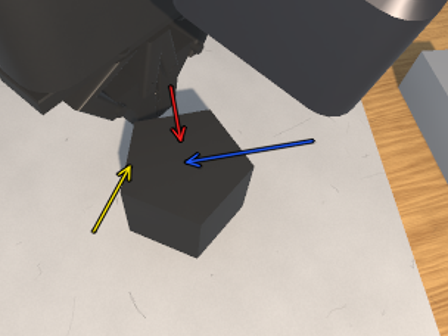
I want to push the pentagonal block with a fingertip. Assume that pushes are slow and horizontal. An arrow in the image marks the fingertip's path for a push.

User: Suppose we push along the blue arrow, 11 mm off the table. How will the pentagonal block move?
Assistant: It slides, and turns counterclockwise by about 20° (seen from above).
